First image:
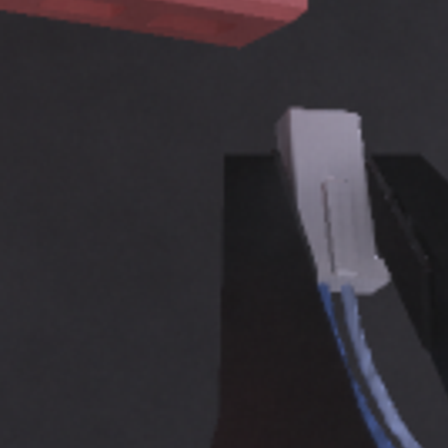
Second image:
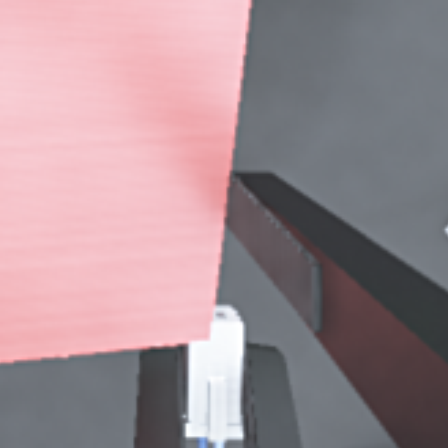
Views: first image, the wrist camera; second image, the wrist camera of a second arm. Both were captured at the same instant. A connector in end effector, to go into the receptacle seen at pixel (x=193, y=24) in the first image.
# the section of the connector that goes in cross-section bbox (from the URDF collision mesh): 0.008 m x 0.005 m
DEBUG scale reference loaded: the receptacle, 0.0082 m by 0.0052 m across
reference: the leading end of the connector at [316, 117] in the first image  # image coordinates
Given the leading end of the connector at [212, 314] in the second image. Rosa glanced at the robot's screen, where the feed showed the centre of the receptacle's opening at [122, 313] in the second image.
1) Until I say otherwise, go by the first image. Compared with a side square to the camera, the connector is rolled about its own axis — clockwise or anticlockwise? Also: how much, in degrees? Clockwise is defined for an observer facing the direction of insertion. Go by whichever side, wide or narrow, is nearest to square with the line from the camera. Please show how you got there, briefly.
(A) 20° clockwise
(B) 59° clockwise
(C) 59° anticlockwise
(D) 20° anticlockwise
Across its tip, its midline runs from [280, 114] to [351, 120]
Square to the camera, that would run from [279, 119] to [353, 115]
So it's rolled about 20° clockwise
Final answer: A
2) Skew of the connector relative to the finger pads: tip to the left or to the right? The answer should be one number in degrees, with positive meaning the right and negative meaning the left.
0
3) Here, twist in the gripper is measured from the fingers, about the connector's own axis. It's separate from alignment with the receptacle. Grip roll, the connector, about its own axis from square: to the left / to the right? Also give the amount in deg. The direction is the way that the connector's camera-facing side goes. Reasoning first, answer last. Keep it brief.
Across its tip, its midline runs from [280, 114] to [351, 120]
Square in the fingers, that would run from [279, 117] to [353, 117]
So it's rolled about 12° to the right
Final answer: right, 12°
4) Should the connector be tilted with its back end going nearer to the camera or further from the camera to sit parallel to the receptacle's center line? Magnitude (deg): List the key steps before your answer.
If it were straight, the connector would be seen about 79° from end-on
It's seen about 70° from end-on
Its back end leans 79 - 70 = 9° nearer to the camera, so its tip points further from the camera
Final answer: further, 9°
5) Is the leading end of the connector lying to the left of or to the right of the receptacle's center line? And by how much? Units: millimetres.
right, 12.9 mm
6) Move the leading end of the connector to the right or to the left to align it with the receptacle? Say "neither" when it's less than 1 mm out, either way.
left
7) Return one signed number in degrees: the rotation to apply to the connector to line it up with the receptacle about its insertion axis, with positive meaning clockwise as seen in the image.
11
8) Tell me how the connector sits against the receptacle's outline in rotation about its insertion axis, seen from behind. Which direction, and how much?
Counterclockwise, 11 degrees
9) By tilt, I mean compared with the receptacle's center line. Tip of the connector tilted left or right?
Left
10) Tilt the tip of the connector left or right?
Right
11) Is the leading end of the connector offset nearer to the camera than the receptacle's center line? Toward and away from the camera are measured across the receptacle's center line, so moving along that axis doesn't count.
no
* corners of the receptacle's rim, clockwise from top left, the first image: [146, 24], [165, 12], [240, 24], [218, 36]
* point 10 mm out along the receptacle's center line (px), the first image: [190, 124]
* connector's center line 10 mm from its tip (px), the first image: [326, 212]
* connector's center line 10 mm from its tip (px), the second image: [210, 379]
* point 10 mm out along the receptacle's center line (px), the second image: [116, 375]
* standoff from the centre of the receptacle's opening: 6.4 mm
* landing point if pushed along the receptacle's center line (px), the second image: [216, 277]
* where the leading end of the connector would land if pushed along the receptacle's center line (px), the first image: [314, 59]
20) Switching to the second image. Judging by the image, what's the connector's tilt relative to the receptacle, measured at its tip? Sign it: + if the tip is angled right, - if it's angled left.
-4°
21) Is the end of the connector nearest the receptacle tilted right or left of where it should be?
left
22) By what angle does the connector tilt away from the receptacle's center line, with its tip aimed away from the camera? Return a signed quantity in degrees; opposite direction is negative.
9
